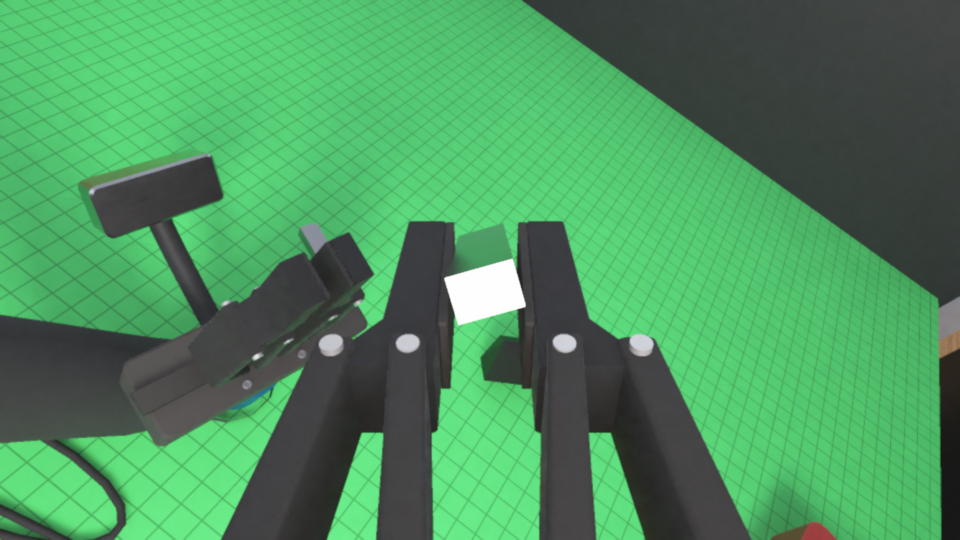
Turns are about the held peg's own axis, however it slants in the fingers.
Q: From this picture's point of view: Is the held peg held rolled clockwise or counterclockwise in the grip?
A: counterclockwise
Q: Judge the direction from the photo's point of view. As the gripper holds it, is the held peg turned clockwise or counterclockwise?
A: counterclockwise
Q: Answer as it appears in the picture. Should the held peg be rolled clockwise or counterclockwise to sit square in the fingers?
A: clockwise
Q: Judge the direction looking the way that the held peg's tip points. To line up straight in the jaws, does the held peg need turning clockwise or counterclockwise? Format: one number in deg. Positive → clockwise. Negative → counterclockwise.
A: 16
